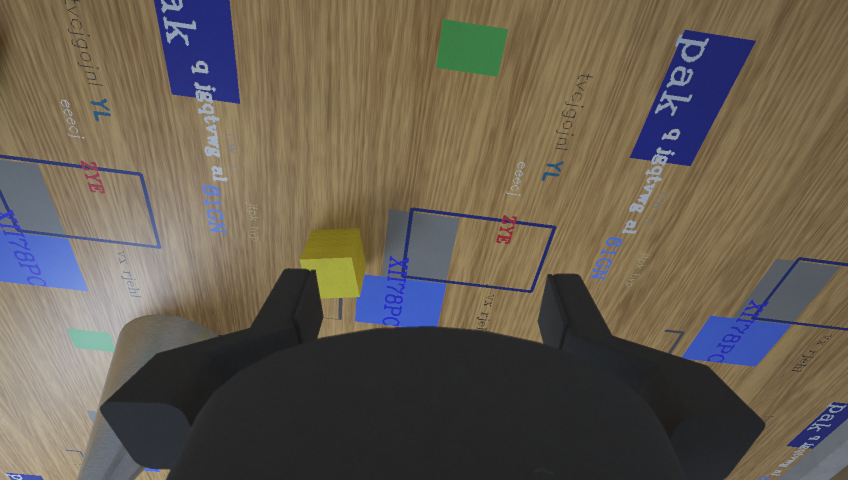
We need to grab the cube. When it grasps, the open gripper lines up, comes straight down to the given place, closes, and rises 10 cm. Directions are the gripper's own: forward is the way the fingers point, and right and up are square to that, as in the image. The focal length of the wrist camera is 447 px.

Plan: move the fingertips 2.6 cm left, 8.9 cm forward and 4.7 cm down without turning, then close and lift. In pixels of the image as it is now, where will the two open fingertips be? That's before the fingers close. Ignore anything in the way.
[319, 244] and [442, 246]

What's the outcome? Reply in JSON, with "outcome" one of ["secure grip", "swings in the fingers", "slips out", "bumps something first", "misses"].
{"outcome": "bumps something first"}
